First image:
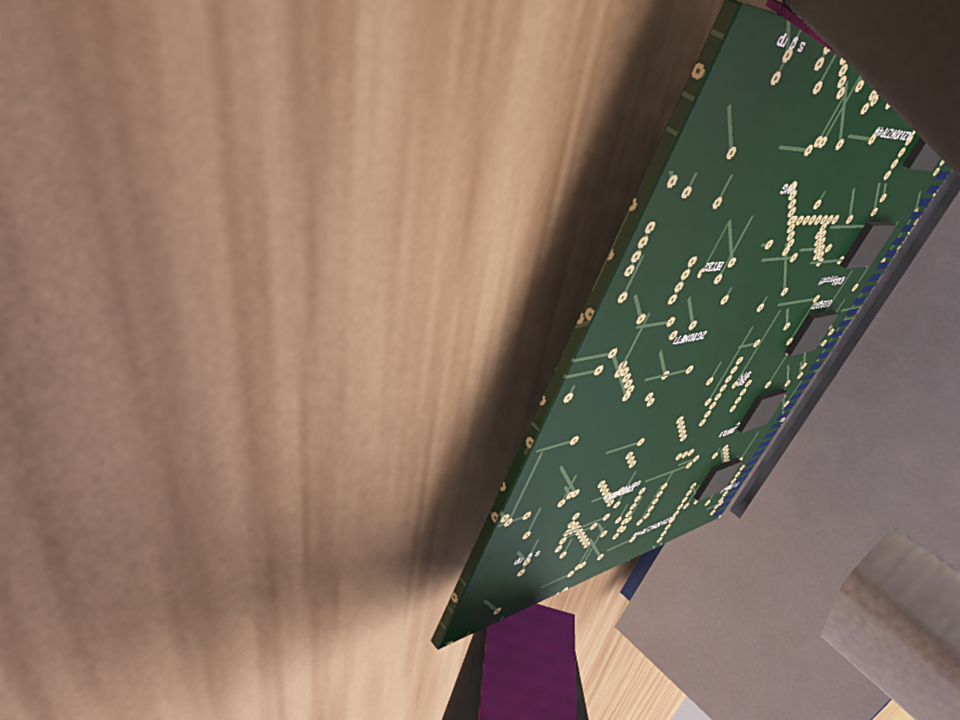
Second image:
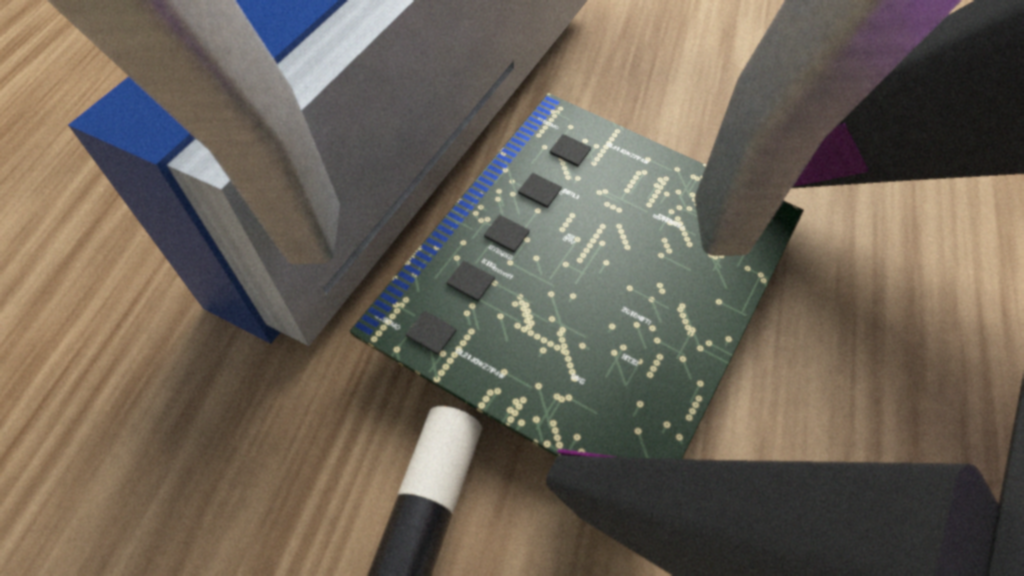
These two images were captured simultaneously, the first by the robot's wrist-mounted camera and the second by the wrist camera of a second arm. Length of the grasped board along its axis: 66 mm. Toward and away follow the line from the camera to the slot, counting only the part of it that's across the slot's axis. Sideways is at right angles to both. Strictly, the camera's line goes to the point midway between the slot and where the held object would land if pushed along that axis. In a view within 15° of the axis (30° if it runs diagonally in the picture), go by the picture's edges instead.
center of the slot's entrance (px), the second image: (429, 165)
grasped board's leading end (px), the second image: (459, 200)
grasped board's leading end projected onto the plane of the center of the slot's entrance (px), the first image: (861, 321)
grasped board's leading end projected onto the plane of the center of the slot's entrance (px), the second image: (415, 182)
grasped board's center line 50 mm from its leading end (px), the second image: (666, 306)
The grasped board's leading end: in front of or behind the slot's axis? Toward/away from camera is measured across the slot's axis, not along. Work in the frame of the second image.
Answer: in front
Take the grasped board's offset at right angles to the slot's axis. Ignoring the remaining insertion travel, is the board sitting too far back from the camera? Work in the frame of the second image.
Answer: No.
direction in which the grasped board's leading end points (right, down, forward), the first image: [0.74, -0.12, 0.66]
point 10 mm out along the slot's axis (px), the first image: (820, 363)
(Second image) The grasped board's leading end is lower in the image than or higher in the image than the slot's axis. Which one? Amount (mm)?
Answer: lower, 4.9 mm
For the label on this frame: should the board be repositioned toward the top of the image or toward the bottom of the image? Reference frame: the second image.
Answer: Top
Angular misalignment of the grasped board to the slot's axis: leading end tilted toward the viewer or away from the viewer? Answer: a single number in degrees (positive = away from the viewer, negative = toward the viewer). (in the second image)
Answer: -4
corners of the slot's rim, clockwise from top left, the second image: (511, 62), (512, 70), (328, 292), (325, 285)
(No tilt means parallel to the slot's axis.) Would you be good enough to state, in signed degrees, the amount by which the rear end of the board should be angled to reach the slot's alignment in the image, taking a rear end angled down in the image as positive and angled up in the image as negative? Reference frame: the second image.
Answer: -5°
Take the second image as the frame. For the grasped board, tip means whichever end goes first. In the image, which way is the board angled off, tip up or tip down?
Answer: Tip up
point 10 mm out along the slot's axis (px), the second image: (467, 179)
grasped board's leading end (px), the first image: (835, 334)
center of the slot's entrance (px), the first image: (842, 350)
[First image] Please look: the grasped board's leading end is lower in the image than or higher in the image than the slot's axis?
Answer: higher
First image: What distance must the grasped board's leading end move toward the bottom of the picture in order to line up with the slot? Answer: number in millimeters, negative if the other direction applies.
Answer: 2.7
